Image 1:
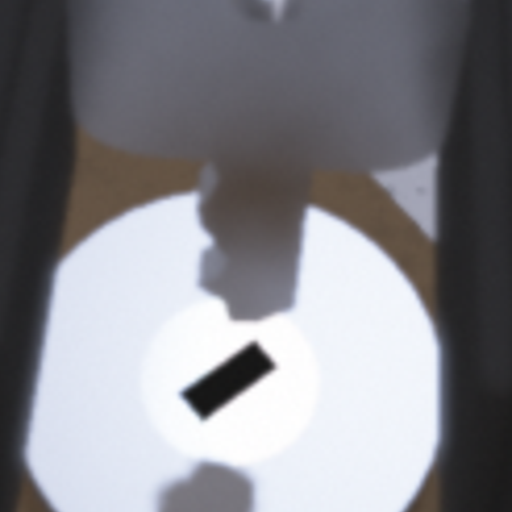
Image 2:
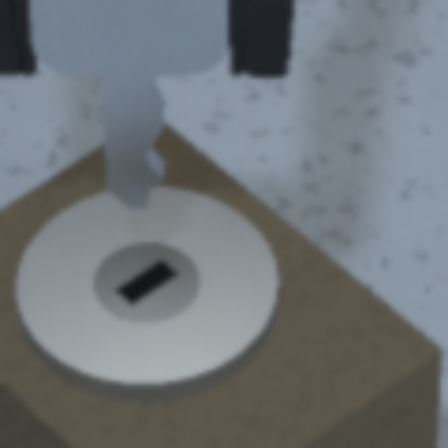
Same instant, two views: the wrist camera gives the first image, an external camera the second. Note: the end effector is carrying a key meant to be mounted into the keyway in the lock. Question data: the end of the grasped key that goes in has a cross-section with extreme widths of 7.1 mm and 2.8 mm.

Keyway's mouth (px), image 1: x=229, y=380
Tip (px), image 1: x=243, y=306
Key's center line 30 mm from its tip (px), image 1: x=262, y=75
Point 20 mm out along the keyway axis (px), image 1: x=238, y=254
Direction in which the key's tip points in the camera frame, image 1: [-0.05, 0.59, 0.81]
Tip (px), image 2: x=138, y=199
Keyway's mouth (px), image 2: x=146, y=282
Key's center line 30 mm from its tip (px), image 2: x=130, y=18
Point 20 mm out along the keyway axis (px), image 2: x=141, y=170
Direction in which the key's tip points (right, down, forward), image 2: [0.04, 0.63, 0.78]
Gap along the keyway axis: 14 mm
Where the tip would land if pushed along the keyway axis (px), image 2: x=141, y=277
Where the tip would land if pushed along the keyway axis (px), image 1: x=236, y=391
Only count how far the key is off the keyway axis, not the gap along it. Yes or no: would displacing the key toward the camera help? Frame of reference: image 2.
Yes
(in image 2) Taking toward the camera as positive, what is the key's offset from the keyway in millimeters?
-1 mm
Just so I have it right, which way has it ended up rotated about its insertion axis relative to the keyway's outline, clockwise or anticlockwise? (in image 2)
Clockwise
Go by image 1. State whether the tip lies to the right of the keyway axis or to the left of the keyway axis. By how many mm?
Right, 1 mm
